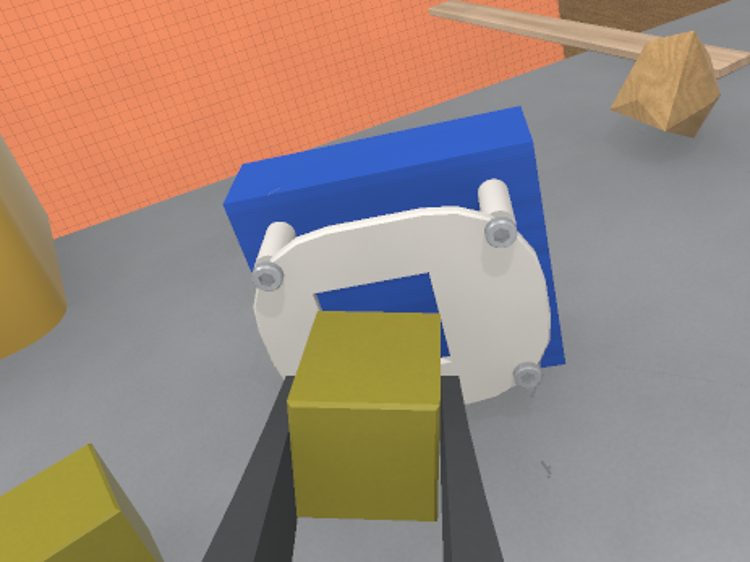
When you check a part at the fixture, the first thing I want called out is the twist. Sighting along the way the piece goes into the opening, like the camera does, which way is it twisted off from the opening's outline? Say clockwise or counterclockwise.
clockwise
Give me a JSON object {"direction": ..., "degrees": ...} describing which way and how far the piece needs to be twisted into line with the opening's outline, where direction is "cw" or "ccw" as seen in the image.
{"direction": "ccw", "degrees": 12.7}
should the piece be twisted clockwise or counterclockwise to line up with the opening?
counterclockwise
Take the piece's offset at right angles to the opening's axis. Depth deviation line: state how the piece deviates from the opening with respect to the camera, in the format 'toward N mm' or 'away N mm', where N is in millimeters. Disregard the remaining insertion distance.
toward 1 mm
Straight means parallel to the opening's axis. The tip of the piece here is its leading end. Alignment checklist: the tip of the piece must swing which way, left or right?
left
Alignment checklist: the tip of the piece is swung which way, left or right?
right
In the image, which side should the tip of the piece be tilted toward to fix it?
Left
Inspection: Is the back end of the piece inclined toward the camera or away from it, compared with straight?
The back end is inclined 8.3° toward the camera.
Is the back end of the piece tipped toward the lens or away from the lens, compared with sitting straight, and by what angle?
Toward the lens, 8.3°
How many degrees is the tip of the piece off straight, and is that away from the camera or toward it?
8.3°, away from the camera
